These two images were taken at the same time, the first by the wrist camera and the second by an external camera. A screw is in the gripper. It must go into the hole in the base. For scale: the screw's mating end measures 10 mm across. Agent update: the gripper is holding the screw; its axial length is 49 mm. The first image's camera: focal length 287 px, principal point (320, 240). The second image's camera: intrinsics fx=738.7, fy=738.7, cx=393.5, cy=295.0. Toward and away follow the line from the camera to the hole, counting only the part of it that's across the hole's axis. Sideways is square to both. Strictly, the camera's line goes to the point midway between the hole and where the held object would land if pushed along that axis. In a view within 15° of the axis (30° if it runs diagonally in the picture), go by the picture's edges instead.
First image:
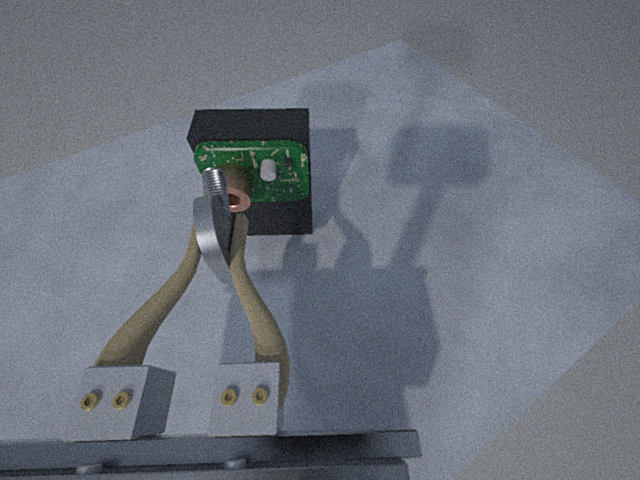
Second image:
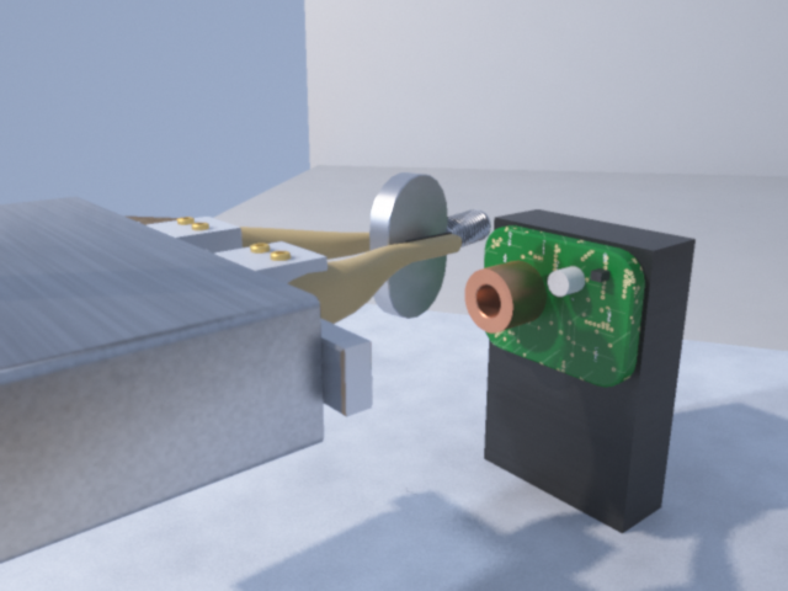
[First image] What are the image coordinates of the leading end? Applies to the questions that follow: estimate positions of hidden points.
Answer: (213, 175)
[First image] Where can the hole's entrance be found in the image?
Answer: (230, 200)
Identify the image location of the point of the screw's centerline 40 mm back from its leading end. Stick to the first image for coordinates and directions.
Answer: (221, 252)
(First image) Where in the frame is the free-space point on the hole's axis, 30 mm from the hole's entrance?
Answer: (222, 250)
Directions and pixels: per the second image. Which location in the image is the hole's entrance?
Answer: (487, 301)
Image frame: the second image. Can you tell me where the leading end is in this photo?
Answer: (477, 224)
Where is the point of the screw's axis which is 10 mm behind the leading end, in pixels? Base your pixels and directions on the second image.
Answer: (460, 230)
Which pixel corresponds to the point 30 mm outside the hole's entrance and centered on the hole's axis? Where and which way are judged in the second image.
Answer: (417, 321)
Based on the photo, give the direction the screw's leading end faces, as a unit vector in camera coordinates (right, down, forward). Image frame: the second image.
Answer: [0.60, -0.24, 0.76]
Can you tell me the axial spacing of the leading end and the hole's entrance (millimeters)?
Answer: 6 mm
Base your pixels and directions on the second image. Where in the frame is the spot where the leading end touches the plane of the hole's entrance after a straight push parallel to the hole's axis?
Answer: (491, 222)
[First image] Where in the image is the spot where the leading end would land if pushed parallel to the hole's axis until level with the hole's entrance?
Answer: (216, 164)
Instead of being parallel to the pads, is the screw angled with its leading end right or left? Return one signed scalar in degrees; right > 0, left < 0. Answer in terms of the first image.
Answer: -13
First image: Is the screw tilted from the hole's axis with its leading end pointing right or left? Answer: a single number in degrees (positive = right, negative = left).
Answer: -12
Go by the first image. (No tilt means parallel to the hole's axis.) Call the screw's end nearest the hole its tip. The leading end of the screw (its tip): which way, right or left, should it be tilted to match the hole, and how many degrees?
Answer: Right, 12°
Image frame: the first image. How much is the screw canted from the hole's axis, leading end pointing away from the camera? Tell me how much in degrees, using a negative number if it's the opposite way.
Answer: 5
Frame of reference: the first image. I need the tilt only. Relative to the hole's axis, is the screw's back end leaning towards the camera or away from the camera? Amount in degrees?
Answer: Towards, 5°
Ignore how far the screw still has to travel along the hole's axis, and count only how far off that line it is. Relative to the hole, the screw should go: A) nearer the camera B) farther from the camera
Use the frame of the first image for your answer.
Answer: B
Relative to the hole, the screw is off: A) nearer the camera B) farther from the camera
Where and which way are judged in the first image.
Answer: A
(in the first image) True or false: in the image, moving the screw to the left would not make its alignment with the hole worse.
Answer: False
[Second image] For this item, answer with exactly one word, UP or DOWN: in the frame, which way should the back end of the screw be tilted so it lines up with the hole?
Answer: UP
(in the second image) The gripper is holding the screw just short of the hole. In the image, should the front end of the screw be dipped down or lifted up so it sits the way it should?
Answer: down
